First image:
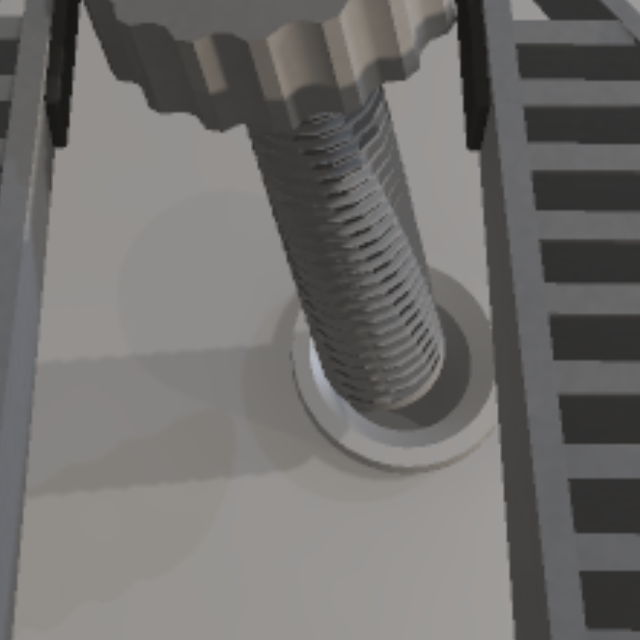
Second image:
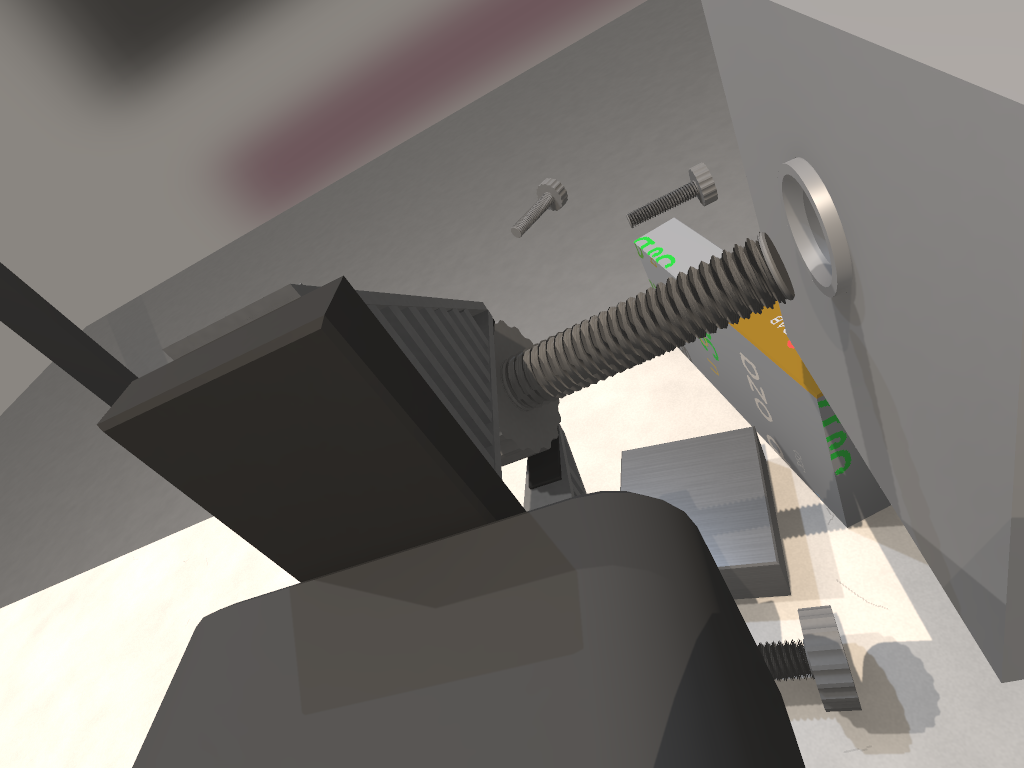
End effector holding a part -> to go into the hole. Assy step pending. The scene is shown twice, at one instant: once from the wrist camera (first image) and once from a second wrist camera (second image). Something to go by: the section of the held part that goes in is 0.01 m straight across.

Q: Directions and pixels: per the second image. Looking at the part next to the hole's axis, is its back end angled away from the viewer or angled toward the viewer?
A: away

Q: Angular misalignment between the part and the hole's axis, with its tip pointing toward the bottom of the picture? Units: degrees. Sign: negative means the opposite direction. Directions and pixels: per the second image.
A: -4
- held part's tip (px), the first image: (383, 355)
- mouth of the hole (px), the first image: (403, 350)
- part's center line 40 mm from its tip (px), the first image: (289, 15)
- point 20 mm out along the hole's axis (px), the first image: (420, 246)
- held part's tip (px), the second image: (779, 264)
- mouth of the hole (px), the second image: (805, 231)
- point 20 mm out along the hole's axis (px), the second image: (654, 293)
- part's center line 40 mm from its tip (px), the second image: (535, 377)
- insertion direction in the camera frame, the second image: [0.89, -0.35, -0.30]
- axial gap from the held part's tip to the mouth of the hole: 4.2 mm
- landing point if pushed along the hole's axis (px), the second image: (814, 250)
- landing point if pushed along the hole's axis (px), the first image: (380, 374)
